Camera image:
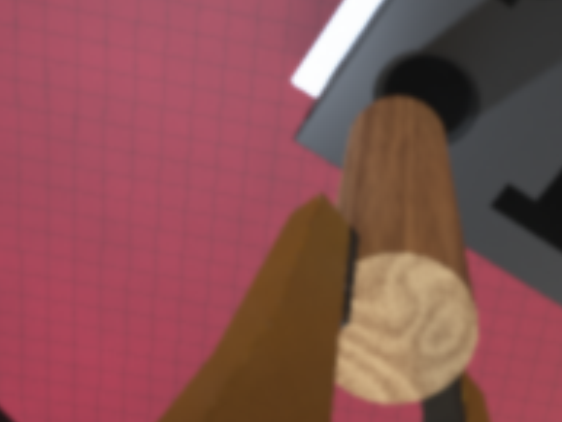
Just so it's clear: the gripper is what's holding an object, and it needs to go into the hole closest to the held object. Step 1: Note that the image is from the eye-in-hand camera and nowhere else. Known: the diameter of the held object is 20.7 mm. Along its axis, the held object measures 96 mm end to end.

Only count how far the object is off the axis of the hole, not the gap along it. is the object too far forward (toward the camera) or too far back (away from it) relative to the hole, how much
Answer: too far back, 2 mm
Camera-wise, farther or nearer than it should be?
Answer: Farther
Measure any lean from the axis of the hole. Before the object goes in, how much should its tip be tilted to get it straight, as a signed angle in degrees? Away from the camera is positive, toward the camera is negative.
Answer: -12°
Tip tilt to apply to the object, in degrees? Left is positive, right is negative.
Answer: -5°
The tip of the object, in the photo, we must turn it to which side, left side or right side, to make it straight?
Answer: right
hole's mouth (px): (426, 99)
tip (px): (397, 143)
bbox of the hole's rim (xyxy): [381, 57, 472, 141]
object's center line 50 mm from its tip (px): (397, 216)
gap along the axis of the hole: 22 mm
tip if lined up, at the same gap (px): (415, 138)
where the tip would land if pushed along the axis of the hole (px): (410, 104)
